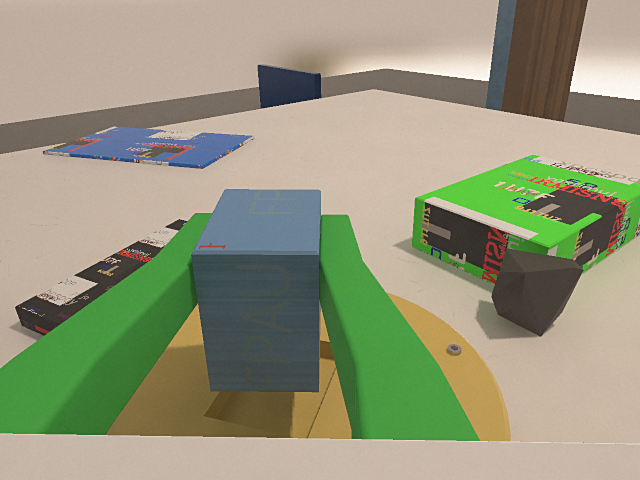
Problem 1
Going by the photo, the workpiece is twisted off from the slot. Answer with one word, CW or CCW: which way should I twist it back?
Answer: CW

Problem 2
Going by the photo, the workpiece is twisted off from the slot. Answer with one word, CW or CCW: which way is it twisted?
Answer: CCW

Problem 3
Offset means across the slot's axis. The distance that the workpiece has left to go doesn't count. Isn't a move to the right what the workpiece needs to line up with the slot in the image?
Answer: Yes

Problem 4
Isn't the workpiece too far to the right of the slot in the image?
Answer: No

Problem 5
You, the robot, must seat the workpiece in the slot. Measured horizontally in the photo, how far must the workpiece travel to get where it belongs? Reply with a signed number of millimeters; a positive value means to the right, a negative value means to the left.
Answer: +1.6 mm

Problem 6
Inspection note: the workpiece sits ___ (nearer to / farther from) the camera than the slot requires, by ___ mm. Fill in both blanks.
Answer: Nearer to, 0.7 mm

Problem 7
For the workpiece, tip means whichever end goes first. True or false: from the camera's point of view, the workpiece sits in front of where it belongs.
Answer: True

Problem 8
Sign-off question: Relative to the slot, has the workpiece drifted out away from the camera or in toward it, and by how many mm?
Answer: In toward the camera, 0.7 mm
